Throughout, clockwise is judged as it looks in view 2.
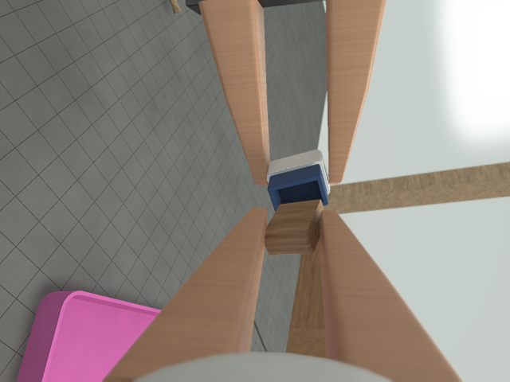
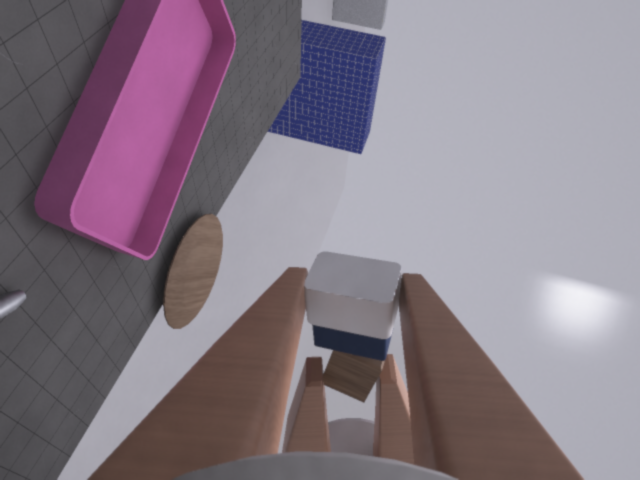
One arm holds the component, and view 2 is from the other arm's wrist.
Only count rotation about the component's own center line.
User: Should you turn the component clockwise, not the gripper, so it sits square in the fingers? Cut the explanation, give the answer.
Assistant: No
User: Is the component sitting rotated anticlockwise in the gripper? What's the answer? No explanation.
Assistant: No
